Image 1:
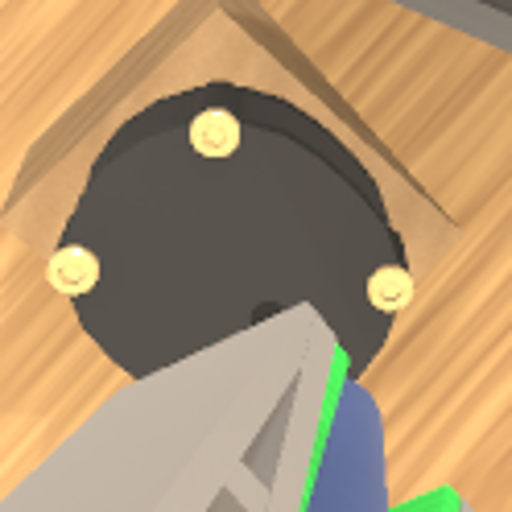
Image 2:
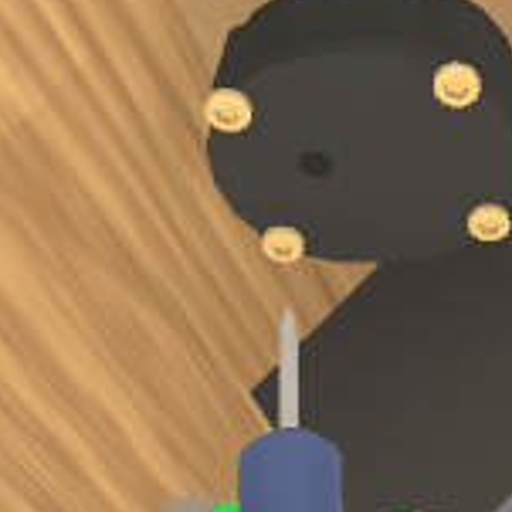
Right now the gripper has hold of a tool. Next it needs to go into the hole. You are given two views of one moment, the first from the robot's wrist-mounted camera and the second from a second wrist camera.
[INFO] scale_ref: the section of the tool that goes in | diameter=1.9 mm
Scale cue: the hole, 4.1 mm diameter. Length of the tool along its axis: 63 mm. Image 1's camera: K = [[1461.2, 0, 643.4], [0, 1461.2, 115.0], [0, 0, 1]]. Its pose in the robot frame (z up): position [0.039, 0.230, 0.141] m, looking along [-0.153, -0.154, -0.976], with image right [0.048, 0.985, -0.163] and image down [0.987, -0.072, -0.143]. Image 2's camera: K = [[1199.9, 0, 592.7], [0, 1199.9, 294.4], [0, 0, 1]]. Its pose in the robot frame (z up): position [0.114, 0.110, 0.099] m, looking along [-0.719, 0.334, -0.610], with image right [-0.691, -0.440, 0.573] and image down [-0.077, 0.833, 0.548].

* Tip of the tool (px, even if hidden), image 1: [327, 360]
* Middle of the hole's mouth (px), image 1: [269, 317]
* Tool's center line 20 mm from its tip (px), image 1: [324, 426]
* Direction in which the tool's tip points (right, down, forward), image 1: [-0.20, -0.13, 0.97]
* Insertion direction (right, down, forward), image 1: [-0.23, -0.27, 0.93]
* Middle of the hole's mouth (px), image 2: [314, 164]
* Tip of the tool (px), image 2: [288, 307]
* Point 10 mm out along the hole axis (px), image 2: [303, 220]
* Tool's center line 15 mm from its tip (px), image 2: [289, 414]
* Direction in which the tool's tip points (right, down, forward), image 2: [-0.17, -0.75, 0.64]
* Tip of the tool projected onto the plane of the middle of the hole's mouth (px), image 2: [309, 203]
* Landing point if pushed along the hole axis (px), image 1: [322, 293]

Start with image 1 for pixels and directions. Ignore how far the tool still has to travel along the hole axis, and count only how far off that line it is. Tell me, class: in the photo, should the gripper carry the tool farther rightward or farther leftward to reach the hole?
It should carry it farther leftward.

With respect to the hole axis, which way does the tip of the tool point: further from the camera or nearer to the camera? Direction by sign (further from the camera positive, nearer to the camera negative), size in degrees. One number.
8.0

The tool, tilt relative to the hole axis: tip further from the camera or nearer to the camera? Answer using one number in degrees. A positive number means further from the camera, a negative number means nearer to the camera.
8.0

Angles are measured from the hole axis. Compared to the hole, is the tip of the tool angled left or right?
Right.

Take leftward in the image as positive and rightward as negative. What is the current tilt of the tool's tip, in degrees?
-2.3°

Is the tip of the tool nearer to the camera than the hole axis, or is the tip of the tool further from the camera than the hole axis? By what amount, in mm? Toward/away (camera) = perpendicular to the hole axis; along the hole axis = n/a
3 mm nearer

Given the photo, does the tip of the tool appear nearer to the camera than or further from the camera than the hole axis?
Nearer

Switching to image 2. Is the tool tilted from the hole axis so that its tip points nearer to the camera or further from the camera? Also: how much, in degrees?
0.7° nearer
